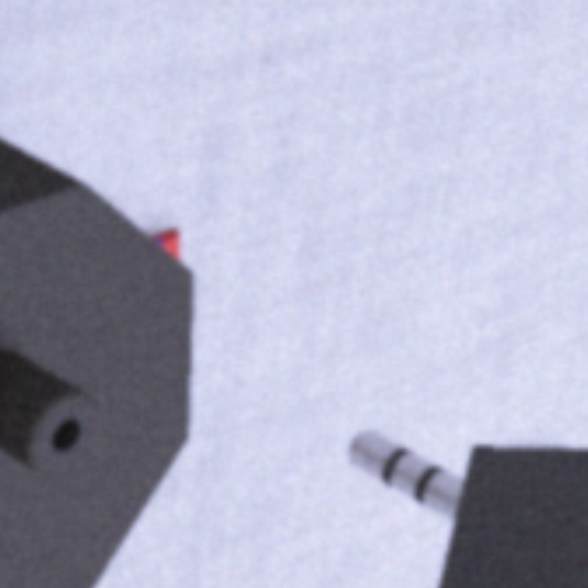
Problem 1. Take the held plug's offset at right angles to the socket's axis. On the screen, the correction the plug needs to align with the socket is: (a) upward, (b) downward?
(b) downward

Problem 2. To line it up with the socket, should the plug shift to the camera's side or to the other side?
the other side
